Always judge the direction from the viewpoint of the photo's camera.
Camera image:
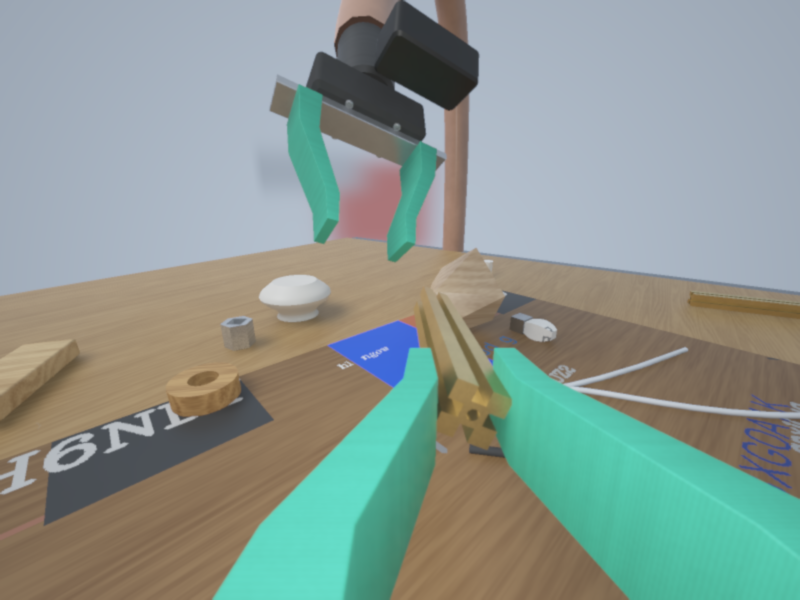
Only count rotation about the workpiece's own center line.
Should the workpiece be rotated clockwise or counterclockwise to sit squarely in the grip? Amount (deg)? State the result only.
23° counterclockwise

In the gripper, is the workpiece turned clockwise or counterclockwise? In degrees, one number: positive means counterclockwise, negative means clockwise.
-23
